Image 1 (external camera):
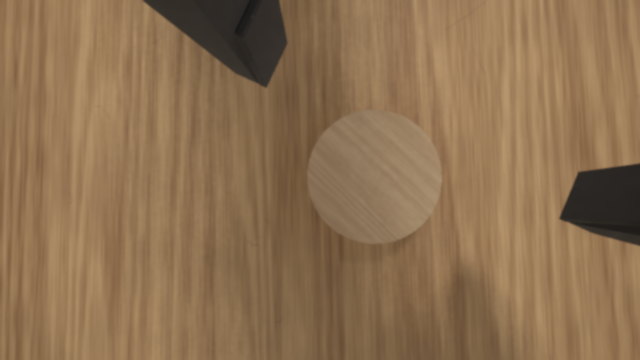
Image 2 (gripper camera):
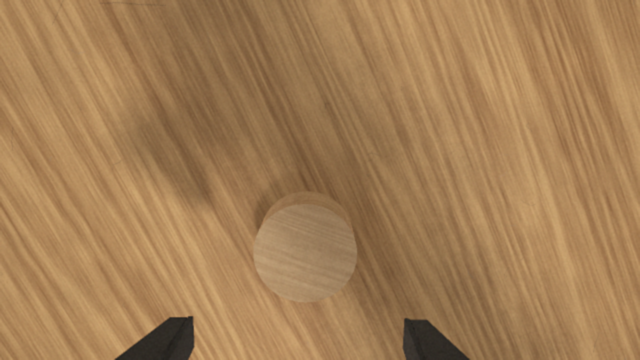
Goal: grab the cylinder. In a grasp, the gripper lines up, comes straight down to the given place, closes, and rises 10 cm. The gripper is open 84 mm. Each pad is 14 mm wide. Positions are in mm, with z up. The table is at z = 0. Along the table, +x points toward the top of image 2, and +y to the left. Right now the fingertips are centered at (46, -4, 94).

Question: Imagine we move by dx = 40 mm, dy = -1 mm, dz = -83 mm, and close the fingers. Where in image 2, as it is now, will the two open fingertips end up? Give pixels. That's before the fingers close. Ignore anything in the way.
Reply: (233, 188) and (380, 190)

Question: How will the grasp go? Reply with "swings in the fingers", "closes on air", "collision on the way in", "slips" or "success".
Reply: slips
